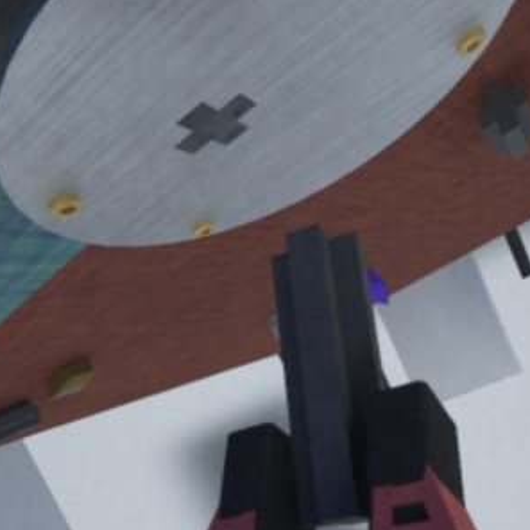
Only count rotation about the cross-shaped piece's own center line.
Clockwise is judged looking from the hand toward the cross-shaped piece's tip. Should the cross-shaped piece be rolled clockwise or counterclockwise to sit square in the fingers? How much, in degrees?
counterclockwise, 10°
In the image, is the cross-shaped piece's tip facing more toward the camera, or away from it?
away
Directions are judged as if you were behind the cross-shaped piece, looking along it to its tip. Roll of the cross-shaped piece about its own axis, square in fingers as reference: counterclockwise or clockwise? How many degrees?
clockwise, 10°
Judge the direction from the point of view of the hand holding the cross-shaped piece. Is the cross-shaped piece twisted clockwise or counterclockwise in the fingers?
clockwise
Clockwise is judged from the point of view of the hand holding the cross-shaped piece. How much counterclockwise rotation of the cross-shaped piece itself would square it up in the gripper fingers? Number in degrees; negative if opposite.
+10
